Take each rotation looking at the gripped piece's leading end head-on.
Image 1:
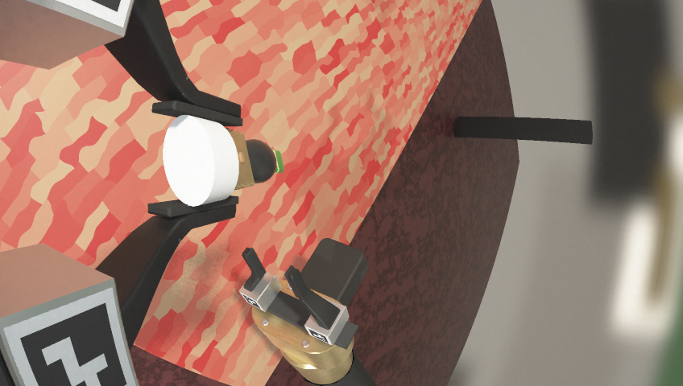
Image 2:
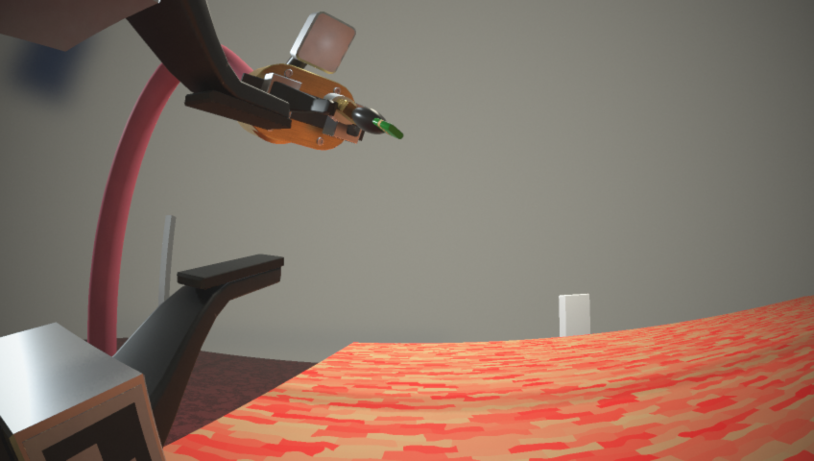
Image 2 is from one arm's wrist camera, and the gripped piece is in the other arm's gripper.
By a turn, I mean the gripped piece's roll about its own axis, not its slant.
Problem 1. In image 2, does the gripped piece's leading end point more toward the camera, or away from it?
Toward
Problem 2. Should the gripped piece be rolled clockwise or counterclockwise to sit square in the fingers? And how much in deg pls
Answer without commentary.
Counterclockwise, 16.6 deg
